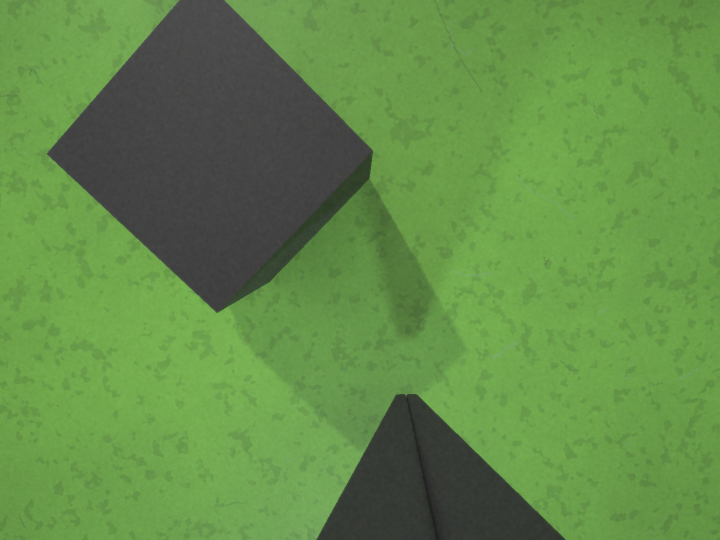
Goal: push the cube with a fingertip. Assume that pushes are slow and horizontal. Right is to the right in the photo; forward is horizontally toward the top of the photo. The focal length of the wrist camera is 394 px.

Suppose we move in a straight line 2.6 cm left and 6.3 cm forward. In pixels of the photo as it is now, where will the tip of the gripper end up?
(296, 144)

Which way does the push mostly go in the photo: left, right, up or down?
up

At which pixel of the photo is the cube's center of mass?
(244, 168)

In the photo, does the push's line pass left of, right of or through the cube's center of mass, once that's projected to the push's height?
Right of it

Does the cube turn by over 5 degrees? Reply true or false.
true
